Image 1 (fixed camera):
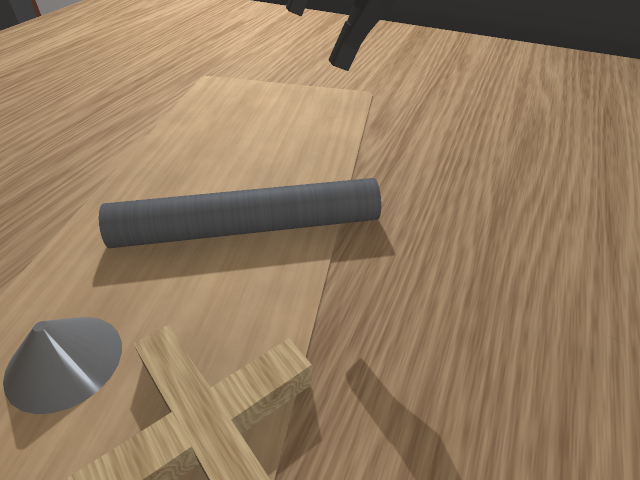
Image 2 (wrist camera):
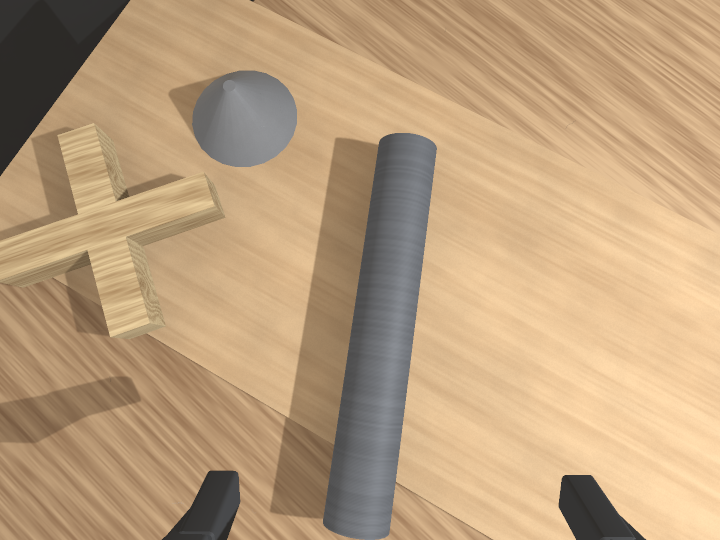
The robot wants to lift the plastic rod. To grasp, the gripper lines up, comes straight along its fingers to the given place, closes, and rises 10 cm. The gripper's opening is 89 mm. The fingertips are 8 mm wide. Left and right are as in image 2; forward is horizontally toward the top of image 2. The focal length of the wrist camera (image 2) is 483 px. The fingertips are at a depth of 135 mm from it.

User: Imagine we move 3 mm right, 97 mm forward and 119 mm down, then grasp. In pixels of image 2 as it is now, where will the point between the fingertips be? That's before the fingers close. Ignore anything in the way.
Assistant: [387, 249]

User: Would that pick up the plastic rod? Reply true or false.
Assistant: false

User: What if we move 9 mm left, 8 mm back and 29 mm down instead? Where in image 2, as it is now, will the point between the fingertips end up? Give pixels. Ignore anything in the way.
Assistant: [367, 492]
